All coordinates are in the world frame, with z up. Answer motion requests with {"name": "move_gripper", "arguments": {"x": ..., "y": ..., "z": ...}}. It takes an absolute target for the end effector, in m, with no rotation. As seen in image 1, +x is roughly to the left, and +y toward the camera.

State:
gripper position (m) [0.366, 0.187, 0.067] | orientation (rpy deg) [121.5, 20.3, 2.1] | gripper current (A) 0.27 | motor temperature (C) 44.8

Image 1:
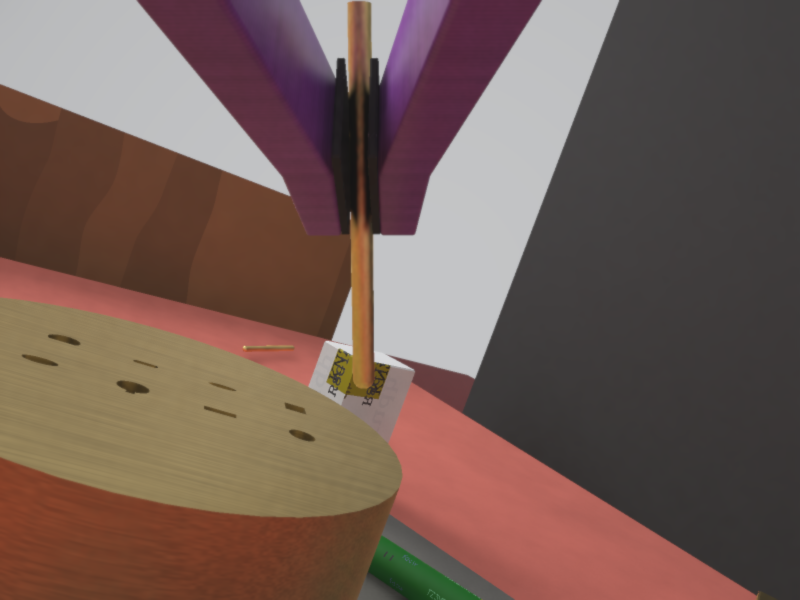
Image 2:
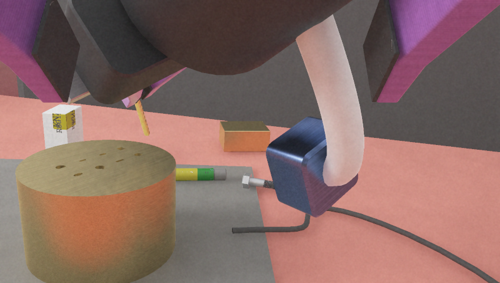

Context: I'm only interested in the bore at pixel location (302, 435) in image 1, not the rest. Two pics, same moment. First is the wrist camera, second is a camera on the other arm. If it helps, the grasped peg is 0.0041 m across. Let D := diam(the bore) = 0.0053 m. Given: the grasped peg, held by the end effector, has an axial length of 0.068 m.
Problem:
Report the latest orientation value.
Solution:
[121.5, 20.3, 2.1]
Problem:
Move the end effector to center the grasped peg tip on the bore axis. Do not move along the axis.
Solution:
{"name": "move_gripper", "arguments": {"x": 0.374, "y": 0.188, "z": 0.067}}
